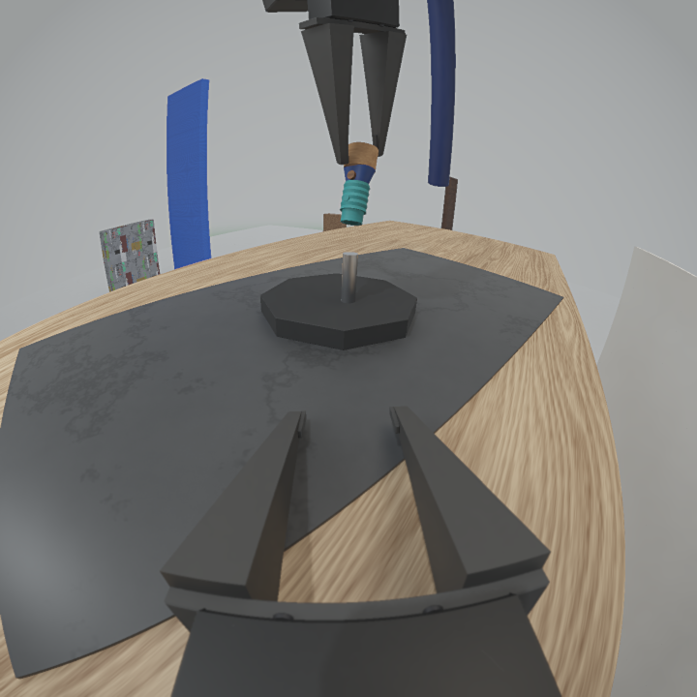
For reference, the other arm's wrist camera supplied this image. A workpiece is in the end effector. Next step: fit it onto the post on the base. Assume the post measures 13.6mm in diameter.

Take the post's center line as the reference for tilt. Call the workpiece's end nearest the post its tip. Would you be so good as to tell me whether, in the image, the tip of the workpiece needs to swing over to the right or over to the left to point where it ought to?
It needs to swing 5.3° over to the right.
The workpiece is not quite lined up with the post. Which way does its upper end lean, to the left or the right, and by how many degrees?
To the right, 5.3°
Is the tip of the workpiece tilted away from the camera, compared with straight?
No
